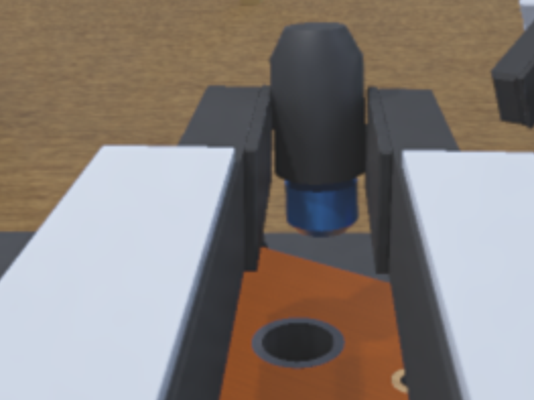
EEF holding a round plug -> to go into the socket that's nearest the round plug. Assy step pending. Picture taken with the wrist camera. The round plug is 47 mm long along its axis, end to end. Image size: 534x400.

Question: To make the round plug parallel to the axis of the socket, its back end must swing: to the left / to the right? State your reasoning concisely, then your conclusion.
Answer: Leading end at [322, 227]
30 mm back along its center line: [318, 101]
If it were straight, that would be at [323, 103]
The difference has a component of 5.4 px to the left
At about 4.43 px/mm, that's 5.4 / 4.43 = 1.2 mm
Its back end leans asin(1.2 / 30) = 2° that way, so its leading end points to the right
Answer: Right
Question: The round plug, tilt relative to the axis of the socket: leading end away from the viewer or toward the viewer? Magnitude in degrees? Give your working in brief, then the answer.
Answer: Leading end at [322, 227]
30 mm back along its center line: [318, 101]
If it were straight, that would be at [323, 103]
The difference has a component of 1.7 px away from the viewer
At about 1.18 px/mm, that's 1.7 / 1.18 = 1.4 mm
Its back end leans asin(1.4 / 30) = 3° that way, so its leading end points toward the viewer
Answer: 3 degrees toward
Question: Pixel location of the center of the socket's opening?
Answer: [298, 341]
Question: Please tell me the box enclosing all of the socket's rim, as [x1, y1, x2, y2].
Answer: [261, 322, 334, 362]
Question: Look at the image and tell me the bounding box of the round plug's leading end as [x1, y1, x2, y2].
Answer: [297, 218, 348, 237]
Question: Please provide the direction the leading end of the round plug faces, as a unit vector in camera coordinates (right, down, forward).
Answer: [0.04, 0.99, 0.16]
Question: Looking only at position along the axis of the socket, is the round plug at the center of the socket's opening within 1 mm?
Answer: No
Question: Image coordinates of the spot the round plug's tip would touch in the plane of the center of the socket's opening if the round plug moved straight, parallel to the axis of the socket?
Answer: [322, 345]
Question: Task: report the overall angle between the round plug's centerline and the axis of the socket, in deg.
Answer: 4
